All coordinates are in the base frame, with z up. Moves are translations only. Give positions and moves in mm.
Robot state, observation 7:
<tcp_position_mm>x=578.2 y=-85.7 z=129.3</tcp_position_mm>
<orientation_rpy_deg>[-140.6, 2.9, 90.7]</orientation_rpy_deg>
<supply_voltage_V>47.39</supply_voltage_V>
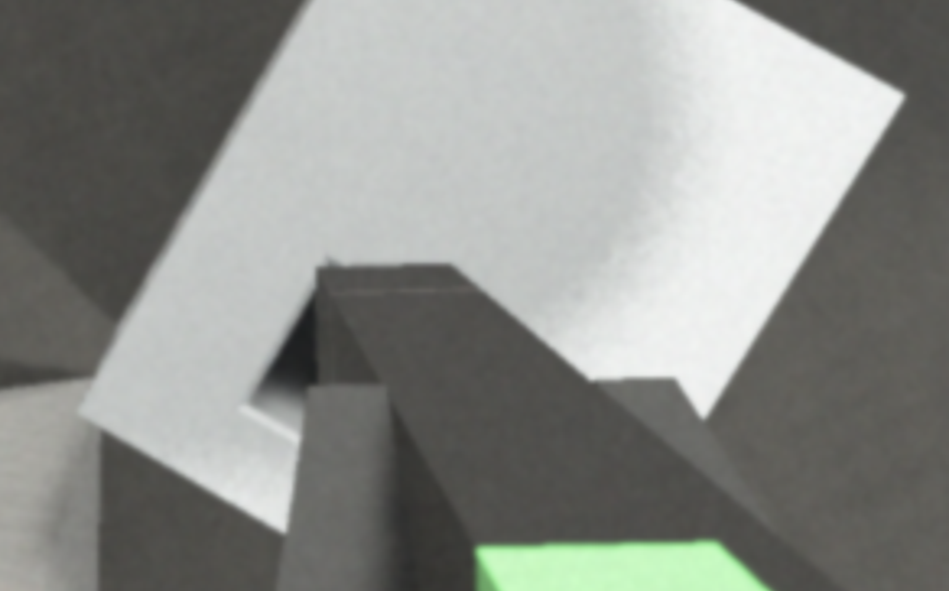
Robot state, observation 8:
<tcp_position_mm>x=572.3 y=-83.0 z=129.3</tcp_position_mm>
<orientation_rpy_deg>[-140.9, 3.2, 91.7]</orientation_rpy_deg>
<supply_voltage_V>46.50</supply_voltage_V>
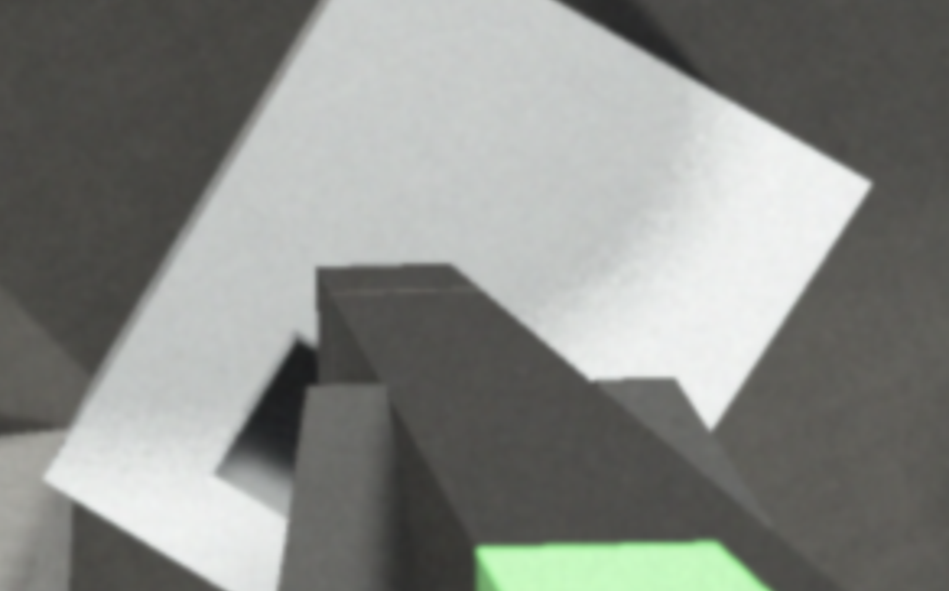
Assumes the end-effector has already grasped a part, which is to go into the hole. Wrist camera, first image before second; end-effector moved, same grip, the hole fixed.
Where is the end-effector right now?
x=572.3 y=-83.0 z=129.3

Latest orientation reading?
[-140.9, 3.2, 91.7]

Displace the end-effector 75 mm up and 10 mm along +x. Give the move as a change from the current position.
x=10.0 y=0.0 z=75.0
